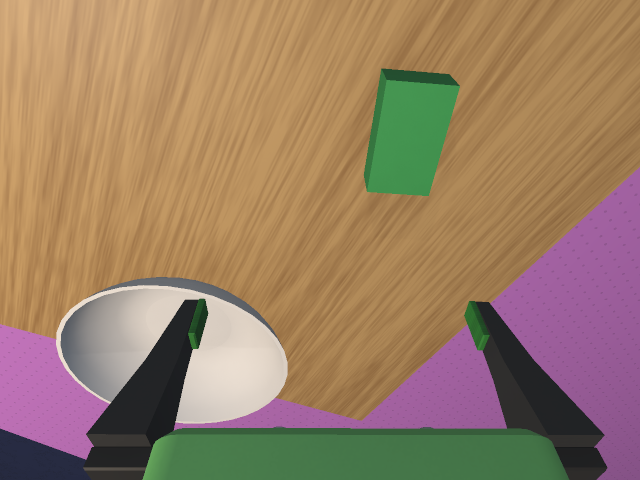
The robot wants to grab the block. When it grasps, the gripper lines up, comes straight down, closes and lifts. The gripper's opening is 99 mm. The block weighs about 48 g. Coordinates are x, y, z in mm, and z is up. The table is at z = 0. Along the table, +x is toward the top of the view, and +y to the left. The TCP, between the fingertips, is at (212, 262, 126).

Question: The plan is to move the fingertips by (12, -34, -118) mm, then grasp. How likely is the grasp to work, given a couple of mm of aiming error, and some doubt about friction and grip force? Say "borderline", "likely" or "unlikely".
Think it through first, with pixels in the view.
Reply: Open fingertips: (303, 143) and (468, 146)
Their height above the table: 7 mm
Way in: clear.
The fingers overlap it by 14 mm from their tips.
Width at the pads: 38 mm
Once gripped, the pads press on it about 5° from head-on.
Weight: about 48 g
Center of mass: (406, 135), 8 mm horizontally from the middle of where it's gripped
The pads can hold that.
Answer: likely
